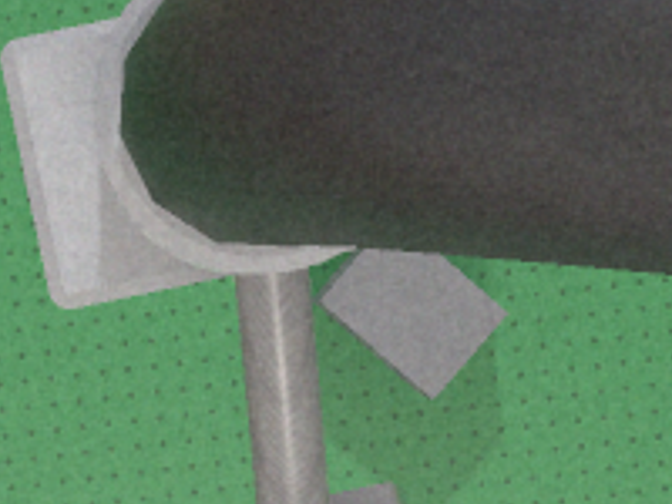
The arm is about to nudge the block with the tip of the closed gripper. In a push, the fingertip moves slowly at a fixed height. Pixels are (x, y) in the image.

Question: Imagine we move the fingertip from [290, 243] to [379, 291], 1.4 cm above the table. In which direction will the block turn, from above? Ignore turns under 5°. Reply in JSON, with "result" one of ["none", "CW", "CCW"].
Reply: {"result": "none"}

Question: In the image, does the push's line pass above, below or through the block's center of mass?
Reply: Through it

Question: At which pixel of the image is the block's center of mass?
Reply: [407, 306]

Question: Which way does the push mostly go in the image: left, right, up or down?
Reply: right
